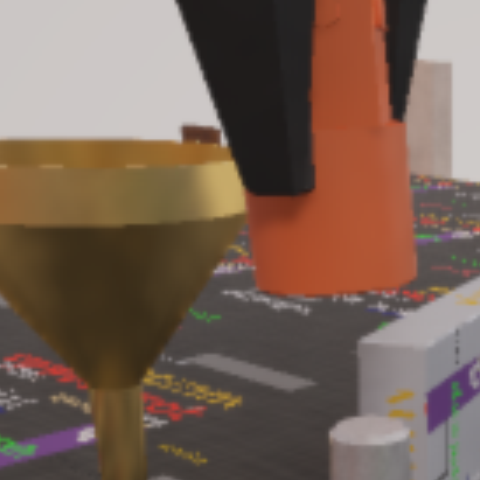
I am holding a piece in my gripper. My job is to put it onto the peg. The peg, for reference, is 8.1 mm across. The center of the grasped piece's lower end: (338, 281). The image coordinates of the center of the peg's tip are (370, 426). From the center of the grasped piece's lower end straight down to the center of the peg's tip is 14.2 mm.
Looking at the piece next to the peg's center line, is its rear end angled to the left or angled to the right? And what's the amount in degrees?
left, 4 deg
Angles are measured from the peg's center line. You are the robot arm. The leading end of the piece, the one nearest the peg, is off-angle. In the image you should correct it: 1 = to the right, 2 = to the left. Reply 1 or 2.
2
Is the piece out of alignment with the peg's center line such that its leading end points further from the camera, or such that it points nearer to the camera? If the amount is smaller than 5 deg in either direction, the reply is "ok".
ok
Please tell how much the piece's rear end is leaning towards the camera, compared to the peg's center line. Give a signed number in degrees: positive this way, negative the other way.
-1
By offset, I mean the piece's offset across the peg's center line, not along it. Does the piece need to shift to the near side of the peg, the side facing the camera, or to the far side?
near
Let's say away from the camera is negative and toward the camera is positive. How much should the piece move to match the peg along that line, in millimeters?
+2.9 mm
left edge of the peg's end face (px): (336, 426)
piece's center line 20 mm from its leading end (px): (316, 69)
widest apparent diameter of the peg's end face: 67 px
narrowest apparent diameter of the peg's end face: 21 px
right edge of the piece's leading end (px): (417, 276)
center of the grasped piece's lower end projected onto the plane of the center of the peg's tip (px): (342, 417)
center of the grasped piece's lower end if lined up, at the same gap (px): (366, 287)
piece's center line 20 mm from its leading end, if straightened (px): (330, 69)
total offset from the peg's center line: 4.0 mm
